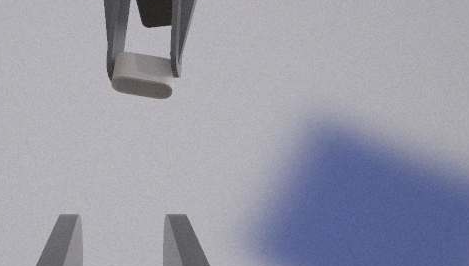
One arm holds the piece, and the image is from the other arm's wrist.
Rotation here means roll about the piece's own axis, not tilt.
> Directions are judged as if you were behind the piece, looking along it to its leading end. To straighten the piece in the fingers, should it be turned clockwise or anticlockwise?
Clockwise
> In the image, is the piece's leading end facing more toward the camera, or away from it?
Toward
